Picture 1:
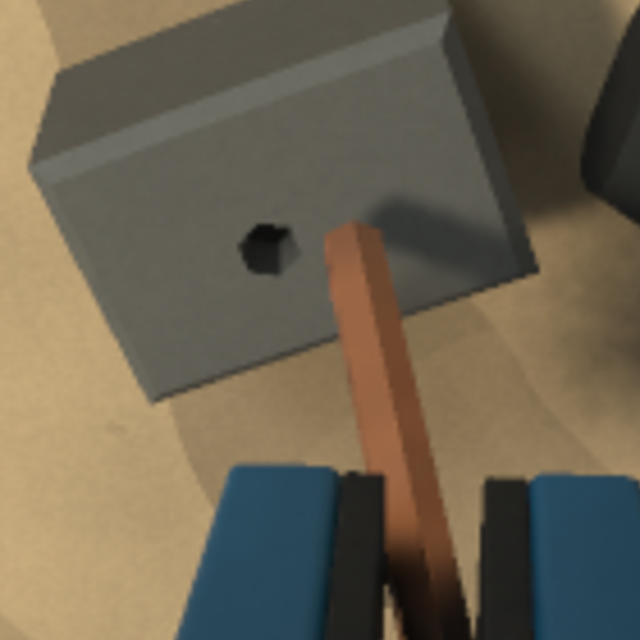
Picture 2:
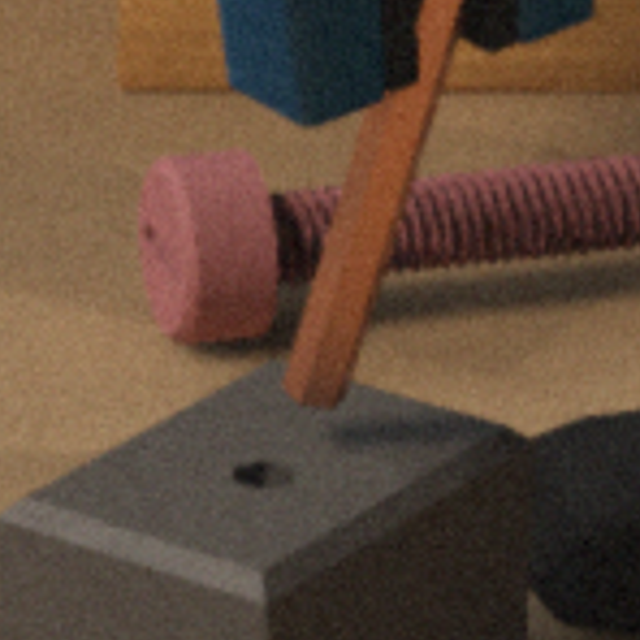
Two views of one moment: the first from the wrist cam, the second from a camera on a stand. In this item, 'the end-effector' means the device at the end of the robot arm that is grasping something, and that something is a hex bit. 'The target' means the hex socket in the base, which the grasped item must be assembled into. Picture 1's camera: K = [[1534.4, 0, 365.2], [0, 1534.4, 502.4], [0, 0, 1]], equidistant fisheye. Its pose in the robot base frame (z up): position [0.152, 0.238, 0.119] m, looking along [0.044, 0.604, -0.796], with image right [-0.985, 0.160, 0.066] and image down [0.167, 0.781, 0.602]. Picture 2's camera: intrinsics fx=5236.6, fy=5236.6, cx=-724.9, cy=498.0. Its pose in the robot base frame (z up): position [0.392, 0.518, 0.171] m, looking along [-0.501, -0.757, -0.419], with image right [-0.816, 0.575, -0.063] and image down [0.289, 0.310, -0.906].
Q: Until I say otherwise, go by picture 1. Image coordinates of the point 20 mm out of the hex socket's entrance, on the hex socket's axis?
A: (273, 402)
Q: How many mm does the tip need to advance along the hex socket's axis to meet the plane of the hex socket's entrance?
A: 4 mm
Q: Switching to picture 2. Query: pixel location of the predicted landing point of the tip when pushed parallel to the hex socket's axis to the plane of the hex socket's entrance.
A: (312, 443)
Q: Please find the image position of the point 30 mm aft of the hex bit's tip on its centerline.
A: (429, 18)
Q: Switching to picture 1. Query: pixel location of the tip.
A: (351, 241)
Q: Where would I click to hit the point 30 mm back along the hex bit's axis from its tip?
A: (427, 600)
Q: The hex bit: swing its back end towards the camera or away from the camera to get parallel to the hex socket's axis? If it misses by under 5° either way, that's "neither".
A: Towards
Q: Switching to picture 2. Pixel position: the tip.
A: (313, 394)
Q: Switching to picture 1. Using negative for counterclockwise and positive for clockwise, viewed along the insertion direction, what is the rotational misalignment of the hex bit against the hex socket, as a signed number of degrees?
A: +20°
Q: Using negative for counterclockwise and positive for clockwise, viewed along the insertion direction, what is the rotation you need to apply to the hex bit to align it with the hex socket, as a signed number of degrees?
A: -20°
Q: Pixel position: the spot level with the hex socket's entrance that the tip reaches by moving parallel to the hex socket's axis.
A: (348, 217)
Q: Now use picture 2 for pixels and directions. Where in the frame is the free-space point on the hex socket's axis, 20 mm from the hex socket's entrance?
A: (268, 199)
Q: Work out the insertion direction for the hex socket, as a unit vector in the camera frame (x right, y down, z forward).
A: [0.06, 0.91, 0.42]
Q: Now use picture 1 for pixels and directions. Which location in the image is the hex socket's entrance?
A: (269, 250)
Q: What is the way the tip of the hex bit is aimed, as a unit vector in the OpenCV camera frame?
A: [-0.15, -0.79, 0.60]
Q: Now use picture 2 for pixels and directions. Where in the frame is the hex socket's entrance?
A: (263, 475)
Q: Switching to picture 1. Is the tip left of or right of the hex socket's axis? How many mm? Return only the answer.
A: Right, 6 mm
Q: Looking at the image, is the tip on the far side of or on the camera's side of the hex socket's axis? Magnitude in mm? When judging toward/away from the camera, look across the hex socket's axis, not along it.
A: Camera's side, 2 mm
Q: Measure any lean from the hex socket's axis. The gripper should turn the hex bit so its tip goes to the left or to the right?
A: So the tip goes to the right.
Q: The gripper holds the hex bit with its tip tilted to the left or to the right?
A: The tip is tilted to the left.
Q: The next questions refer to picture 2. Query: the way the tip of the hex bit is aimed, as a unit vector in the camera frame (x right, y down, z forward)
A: [-0.13, 0.80, 0.59]
